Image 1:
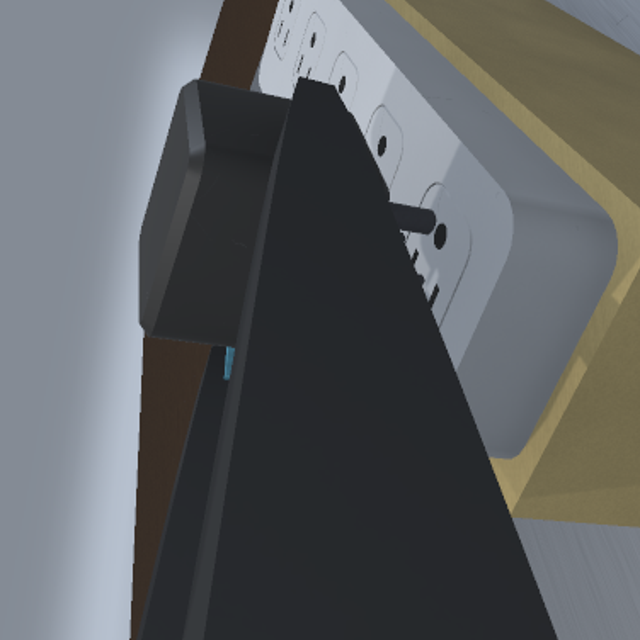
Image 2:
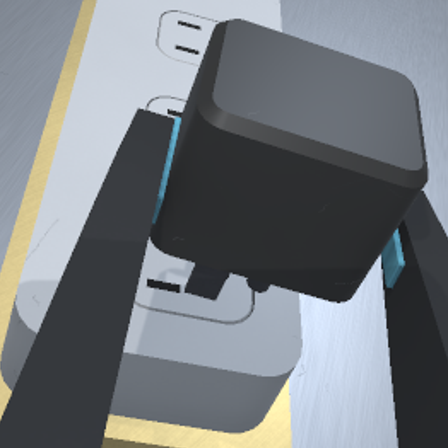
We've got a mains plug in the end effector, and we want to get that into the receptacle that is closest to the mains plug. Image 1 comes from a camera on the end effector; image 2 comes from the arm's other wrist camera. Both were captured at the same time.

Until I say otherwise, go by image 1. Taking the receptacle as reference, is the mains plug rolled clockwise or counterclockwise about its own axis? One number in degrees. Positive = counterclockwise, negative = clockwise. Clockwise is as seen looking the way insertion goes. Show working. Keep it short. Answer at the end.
Across its tip, its midline runs from (403, 280) to (436, 212)
Matched to the receptacle, that would run from (404, 283) to (434, 210)
So it's rolled about 5° clockwise
Final answer: -5

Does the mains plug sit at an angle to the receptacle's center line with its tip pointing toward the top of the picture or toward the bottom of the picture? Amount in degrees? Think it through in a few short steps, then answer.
Tip at (419, 247)
30 mm back along its center line: (267, 221)
If it were straight, that would be at (267, 222)
The difference has a component of 0.7 px toward the top of the picture
At about 5.63 px/mm, that's 0.7 / 5.63 = 0.1 mm
Its tail end leans asin(0.1 / 30) = 0° that way
Final answer: 0 degrees

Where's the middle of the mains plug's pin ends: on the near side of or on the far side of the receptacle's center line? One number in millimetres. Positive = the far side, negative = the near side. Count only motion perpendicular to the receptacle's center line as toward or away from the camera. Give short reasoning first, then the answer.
Image 1: tip at (419, 247), receptacle at (430, 260)
Image 2: tip at (228, 276), receptacle at (190, 266)
Let g be the gap along the axis, d the offset away from image 1's camera, and s the offset downward in image 1
s ≈ -2.2 mm
In image 1 it looks 2.3 mm out along the axis: 0.89 g + 0.45 d = 2.3
In image 2 it looks 7.8 mm across the axis (right is positive): -0.69 d - 0.72 s = 7.8
Solving: g = 7.1 mm, d = -9.0 mm
Final answer: -9.0
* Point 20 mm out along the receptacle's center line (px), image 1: (337, 245)
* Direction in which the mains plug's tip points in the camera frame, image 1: [0.95, 0.19, 0.26]
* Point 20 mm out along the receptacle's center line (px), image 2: (218, 200)
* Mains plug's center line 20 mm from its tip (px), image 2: (262, 209)
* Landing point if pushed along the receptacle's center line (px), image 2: (218, 298)
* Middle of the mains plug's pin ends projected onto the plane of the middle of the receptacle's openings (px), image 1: (453, 253)

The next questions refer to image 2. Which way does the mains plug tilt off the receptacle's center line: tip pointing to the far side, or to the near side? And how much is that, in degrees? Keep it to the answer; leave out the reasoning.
0 degrees
